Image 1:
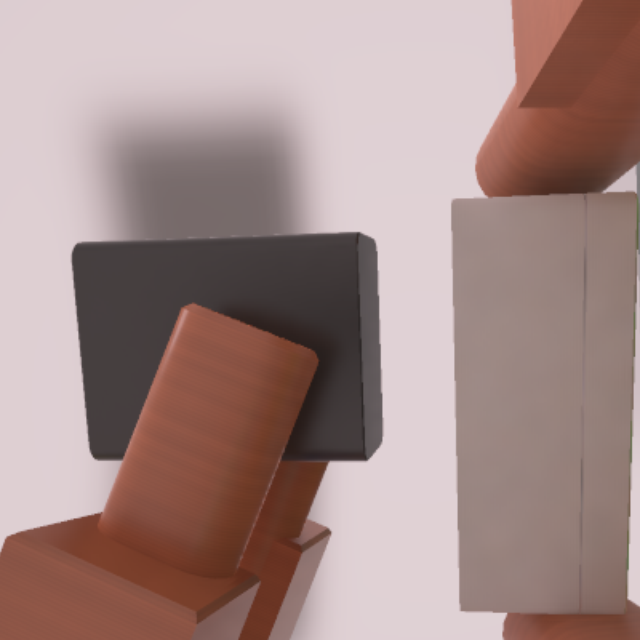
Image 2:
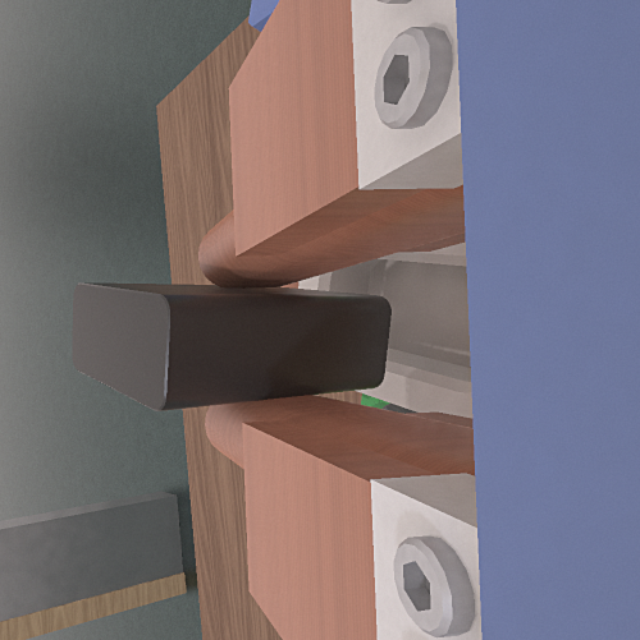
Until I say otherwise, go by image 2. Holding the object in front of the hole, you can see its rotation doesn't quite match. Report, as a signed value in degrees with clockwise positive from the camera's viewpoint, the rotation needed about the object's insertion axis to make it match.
+3 degrees
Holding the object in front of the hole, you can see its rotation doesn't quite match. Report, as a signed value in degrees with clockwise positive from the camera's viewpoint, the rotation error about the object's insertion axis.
-3 degrees
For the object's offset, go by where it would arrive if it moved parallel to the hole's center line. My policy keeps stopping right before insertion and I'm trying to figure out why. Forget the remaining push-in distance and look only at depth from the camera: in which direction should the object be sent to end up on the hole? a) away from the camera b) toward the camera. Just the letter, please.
b
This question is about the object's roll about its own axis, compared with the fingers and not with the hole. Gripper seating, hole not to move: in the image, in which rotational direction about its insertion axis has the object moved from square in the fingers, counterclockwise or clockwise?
Clockwise
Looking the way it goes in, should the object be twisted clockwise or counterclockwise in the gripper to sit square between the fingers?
It should be twisted counterclockwise in the gripper.
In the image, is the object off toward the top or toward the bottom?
Bottom
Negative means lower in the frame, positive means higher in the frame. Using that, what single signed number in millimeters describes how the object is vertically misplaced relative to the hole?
-4 mm
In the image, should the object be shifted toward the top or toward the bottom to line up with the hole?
Toward the top
